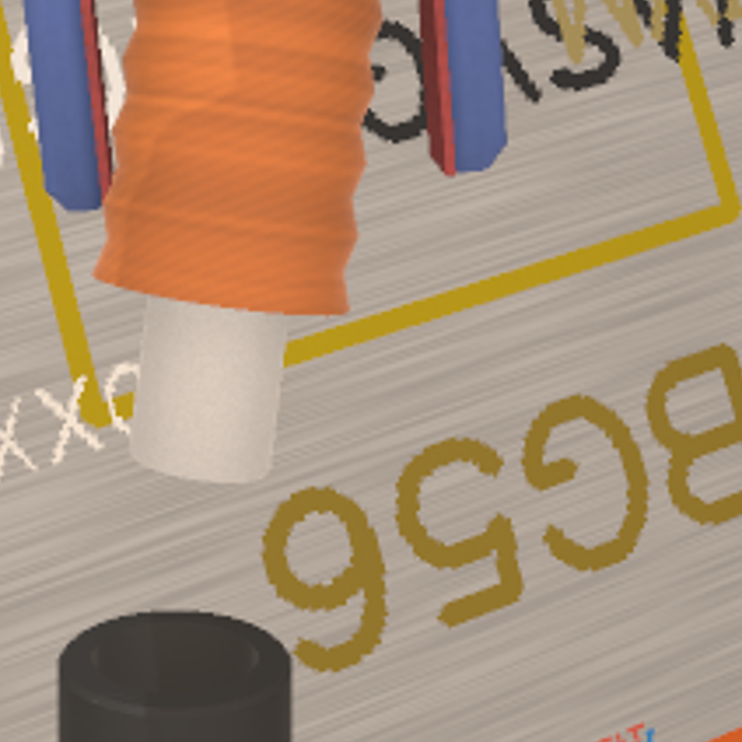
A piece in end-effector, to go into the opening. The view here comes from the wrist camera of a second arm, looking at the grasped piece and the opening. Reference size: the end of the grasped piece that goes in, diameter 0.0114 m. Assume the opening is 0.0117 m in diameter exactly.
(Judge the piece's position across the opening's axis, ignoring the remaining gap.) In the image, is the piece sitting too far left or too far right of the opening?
Right
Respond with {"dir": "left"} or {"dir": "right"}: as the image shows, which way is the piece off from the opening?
{"dir": "right"}
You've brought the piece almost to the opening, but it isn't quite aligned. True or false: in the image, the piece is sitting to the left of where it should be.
False
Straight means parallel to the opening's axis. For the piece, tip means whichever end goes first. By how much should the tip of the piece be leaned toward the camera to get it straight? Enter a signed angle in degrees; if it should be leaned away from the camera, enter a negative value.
-2°
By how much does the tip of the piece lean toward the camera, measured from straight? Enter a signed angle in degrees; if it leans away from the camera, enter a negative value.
2°
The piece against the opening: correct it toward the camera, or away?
toward the camera
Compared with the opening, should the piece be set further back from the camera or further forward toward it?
Further forward
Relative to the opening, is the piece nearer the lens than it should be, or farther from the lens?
Farther
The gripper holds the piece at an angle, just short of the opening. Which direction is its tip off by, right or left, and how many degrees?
Left, 8 degrees
